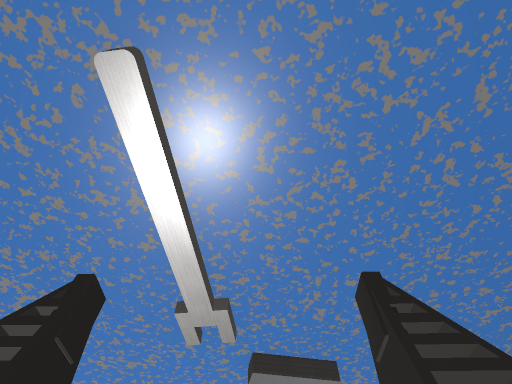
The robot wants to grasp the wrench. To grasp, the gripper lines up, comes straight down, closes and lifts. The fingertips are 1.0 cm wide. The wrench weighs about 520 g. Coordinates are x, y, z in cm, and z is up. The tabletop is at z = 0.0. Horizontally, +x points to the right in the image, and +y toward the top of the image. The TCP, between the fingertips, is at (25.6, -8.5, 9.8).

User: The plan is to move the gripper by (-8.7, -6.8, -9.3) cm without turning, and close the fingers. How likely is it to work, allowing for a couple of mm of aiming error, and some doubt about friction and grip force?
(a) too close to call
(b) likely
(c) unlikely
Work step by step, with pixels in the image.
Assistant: Open fingertips: (64, 246) and (181, 245)
Their height above the table: 0.5 cm
Way in: a finger hits the wrench at (179, 245).
Answer: c

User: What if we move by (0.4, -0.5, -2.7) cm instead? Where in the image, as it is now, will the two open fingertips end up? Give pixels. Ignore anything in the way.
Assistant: (143, 243) and (347, 241)

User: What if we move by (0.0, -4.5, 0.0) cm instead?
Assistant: (131, 359) and (337, 358)

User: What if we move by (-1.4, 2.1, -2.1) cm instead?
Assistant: (71, 198) and (310, 196)
